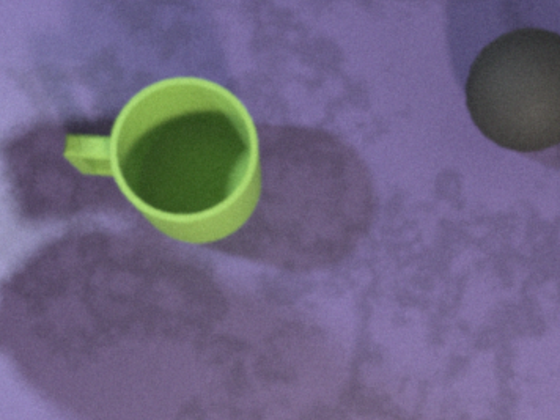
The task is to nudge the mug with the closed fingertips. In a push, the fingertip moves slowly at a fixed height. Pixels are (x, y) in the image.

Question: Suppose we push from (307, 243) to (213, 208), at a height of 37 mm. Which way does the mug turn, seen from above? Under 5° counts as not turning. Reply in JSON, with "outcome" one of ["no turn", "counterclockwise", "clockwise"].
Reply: {"outcome": "clockwise"}
